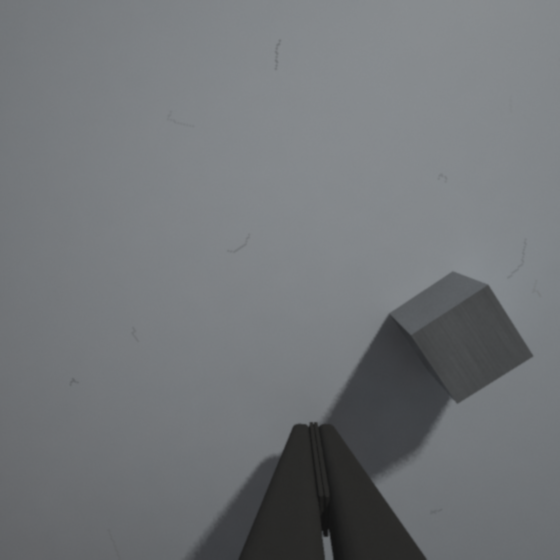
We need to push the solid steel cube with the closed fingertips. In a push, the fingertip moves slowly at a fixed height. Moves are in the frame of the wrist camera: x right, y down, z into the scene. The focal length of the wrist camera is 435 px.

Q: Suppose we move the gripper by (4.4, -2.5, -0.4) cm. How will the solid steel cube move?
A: It slides, and turns counterclockwise by about 55° (seen from above).

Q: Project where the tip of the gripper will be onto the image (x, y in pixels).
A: (470, 354)

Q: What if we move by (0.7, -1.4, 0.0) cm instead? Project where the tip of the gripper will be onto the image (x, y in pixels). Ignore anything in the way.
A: (335, 390)

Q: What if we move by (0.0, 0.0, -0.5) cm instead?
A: (314, 444)
